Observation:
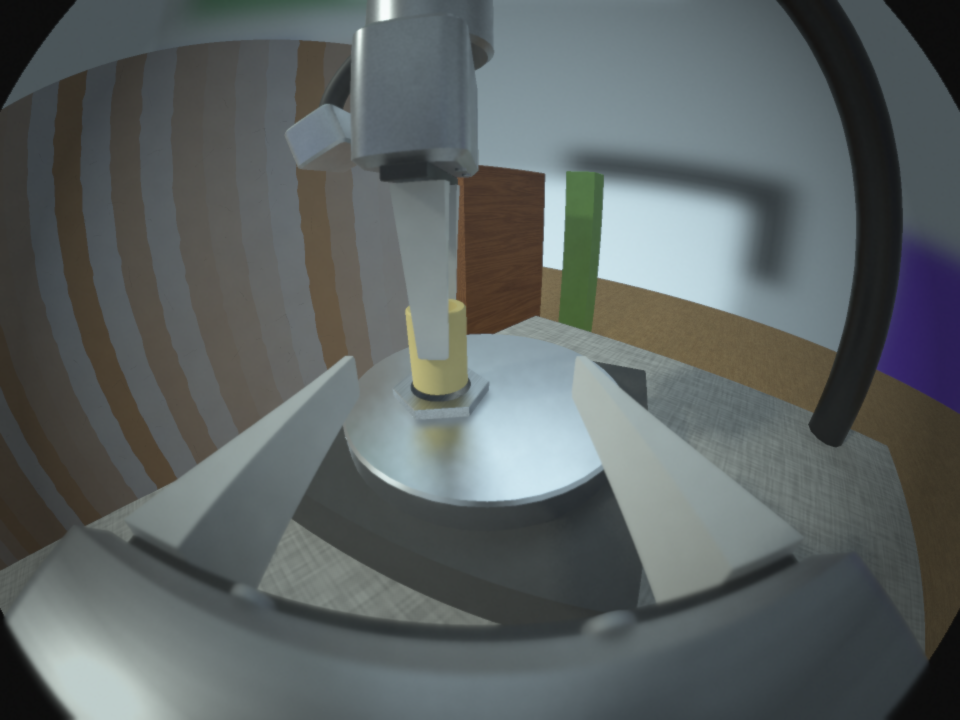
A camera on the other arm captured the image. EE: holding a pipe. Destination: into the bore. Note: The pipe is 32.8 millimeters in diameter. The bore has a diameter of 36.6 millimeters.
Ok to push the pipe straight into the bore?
Yes. It's lined up and straight, so slide it straight in.
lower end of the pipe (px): (440, 379)
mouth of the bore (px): (440, 384)
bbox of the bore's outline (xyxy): [410, 369, 471, 401]
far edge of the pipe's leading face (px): (439, 366)
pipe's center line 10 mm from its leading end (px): (439, 364)
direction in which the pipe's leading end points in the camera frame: [0.01, 0.89, 0.46]
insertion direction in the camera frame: [0.01, 0.89, 0.46]
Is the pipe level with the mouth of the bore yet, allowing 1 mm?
no
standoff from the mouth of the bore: 3.5 mm
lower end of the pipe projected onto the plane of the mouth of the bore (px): (440, 384)
